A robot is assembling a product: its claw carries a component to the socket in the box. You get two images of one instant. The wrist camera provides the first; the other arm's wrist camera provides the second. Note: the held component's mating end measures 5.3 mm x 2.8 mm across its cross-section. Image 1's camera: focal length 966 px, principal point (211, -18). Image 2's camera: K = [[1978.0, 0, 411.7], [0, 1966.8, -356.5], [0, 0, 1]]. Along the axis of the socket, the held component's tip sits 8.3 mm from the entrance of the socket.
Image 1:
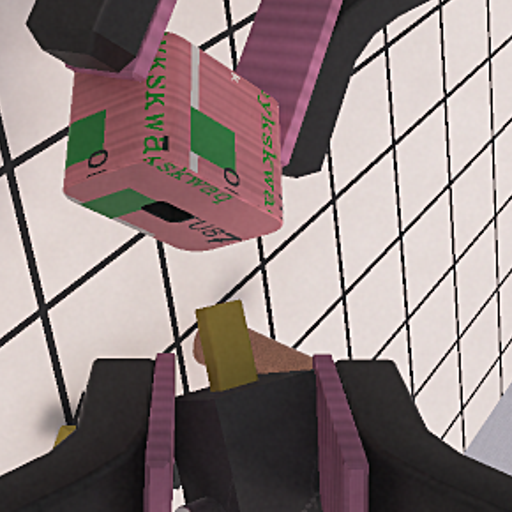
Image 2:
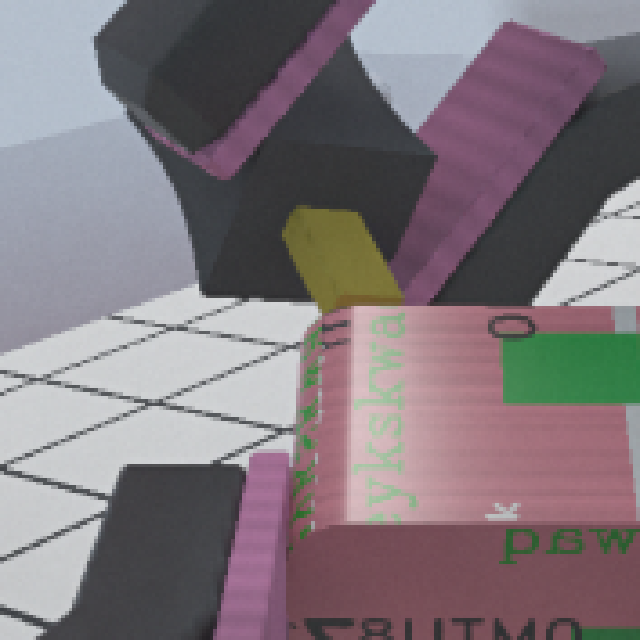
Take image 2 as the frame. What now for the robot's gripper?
Tilt the component's back end 21.5 degrees to the right, pivoting on its leading end. Turn it 22.9 degrees clockwise, as seen from its back end. Shift the component 9.3 mm to the right. Then guide it straight in.

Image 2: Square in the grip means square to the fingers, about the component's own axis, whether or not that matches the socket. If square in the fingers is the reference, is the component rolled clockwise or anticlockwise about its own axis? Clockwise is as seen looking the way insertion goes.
clockwise
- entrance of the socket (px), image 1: (167, 212)
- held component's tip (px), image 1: (218, 304)
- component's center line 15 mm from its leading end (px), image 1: (246, 442)
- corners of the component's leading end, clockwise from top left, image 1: (192, 310), (230, 301), (243, 298), (204, 307)
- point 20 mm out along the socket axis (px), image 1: (161, 396)
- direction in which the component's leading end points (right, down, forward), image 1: [-0.21, -0.93, 0.30]
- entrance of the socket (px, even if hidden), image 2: (513, 413)
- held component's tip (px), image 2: (365, 311)
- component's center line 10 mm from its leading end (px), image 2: (316, 216)
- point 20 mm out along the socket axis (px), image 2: (500, 194)
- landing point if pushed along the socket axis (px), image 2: (362, 410)
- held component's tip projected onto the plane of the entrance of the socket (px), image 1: (217, 235)

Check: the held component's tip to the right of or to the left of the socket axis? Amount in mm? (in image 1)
6.0 mm right

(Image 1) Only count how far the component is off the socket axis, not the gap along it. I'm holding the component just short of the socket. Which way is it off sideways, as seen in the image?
Right.
